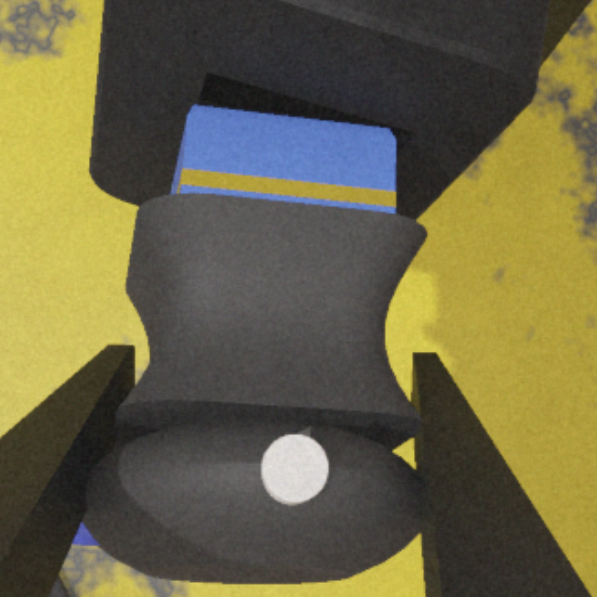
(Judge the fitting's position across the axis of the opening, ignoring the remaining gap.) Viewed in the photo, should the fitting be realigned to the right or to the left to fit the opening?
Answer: Right
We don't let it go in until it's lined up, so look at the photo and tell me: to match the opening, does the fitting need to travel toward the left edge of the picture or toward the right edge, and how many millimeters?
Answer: Toward the right edge, 1 mm
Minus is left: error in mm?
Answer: -1 mm
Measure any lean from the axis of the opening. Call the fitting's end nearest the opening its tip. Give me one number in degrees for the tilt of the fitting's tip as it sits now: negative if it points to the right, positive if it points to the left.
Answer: +9.8°
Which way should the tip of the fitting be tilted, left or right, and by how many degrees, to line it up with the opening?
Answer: Right, 9.8 degrees
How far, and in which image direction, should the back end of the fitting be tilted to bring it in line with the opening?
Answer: 9.8° to the left
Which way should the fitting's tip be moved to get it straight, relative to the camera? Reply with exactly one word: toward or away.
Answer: toward
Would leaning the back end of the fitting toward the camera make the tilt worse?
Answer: Yes
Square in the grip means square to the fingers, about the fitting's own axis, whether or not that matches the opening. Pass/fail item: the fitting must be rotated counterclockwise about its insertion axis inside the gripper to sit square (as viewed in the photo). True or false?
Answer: True
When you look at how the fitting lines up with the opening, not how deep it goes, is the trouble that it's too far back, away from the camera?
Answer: No
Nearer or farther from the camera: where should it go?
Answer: farther
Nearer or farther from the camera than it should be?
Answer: nearer
